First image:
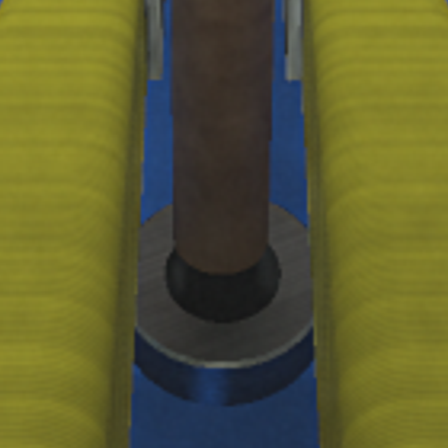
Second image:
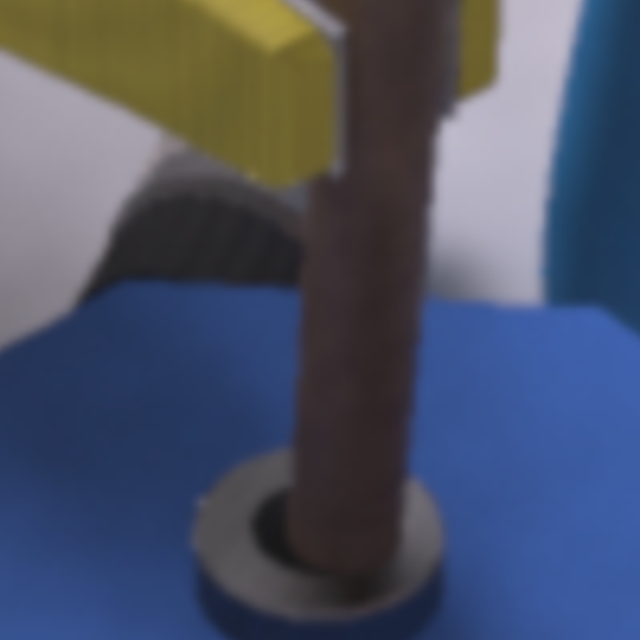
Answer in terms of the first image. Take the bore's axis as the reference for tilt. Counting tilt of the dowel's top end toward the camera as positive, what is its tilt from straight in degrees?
-4°
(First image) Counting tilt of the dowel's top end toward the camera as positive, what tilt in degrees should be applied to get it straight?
4°
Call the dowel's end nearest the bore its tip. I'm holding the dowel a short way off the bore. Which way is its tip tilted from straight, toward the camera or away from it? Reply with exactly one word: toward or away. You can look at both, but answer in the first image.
toward
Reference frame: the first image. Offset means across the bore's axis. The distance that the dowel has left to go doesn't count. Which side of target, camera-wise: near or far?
Far.
